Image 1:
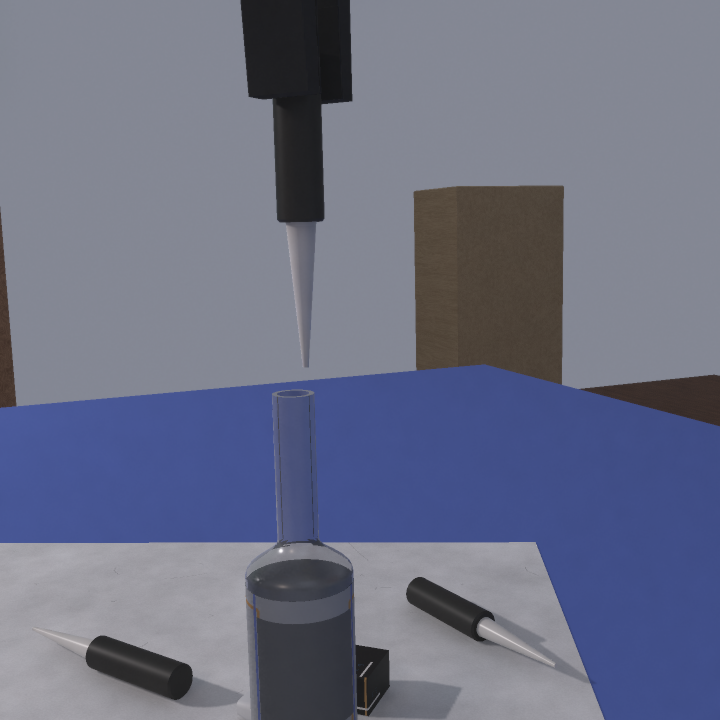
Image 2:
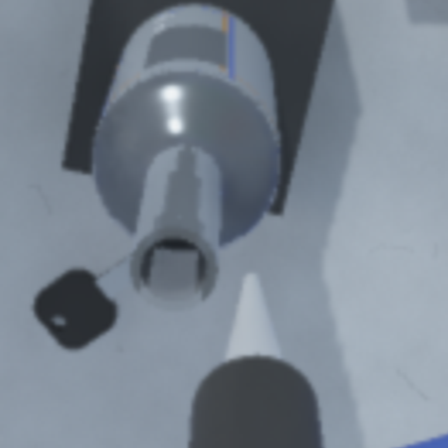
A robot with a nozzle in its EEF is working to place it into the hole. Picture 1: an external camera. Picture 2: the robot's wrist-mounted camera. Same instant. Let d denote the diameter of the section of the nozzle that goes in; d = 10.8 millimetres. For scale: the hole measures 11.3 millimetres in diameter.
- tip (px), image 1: [305, 367]
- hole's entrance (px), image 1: [293, 393]
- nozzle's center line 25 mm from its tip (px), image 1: [303, 297]
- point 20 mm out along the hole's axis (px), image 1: [291, 336]
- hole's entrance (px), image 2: [174, 269]
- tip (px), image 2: [251, 279]
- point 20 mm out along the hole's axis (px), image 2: [169, 312]
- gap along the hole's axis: 7 mm
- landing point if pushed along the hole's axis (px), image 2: [251, 264]
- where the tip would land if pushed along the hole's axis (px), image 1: [306, 386]

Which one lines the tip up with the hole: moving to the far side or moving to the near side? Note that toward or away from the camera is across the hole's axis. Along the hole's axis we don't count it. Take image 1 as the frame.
near side
